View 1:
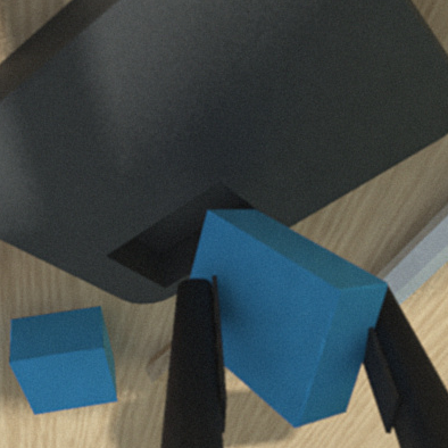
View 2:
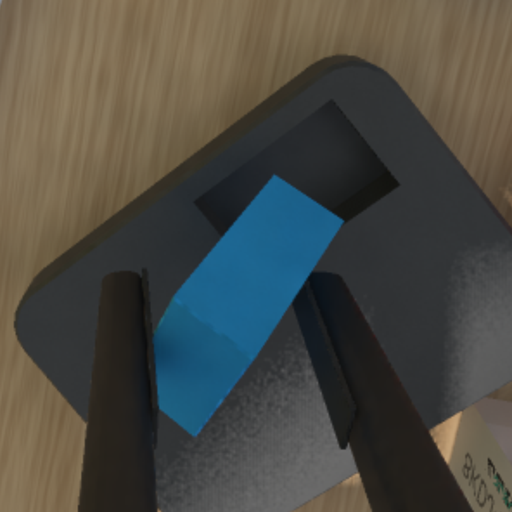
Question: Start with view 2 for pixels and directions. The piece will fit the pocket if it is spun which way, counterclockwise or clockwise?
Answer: clockwise
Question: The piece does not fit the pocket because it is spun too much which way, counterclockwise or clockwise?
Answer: counterclockwise
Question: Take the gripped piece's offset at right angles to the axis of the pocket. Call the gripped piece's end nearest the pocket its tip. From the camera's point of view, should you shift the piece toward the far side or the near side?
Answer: The near side
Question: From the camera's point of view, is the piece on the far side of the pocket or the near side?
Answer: The far side
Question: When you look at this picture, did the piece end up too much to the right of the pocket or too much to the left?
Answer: left
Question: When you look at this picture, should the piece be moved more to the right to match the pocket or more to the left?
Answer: right
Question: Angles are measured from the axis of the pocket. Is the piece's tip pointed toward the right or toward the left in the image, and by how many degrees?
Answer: Toward the right, 33°
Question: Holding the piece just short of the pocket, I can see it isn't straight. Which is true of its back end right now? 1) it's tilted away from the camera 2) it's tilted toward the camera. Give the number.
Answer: 1
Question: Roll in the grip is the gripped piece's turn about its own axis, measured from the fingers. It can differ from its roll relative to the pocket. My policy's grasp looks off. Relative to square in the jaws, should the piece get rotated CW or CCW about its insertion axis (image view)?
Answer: CCW
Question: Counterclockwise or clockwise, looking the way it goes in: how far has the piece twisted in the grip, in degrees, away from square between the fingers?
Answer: clockwise, 16 degrees
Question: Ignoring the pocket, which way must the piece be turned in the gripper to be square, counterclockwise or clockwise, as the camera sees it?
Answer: It must be turned counterclockwise in the gripper.
